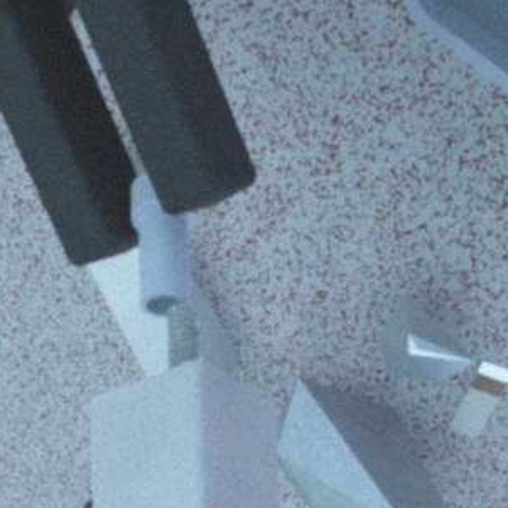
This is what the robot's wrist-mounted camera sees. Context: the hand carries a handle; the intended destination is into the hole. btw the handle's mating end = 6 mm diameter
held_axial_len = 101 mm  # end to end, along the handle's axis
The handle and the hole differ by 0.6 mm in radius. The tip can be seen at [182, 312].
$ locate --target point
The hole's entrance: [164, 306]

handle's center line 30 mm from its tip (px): [186, 464]
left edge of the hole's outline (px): [145, 306]
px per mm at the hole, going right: 5.3
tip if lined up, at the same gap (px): [165, 315]
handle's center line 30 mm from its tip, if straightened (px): [186, 464]
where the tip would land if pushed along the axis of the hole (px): [182, 303]

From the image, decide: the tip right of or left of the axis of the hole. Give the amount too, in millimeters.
right, 3.3 mm

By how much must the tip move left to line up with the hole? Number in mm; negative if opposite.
3.3

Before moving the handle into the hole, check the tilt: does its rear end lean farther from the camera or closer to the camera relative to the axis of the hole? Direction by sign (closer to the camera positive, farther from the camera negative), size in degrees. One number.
0

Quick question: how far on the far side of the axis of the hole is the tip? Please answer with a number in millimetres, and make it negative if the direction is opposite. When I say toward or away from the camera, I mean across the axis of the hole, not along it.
-0.8
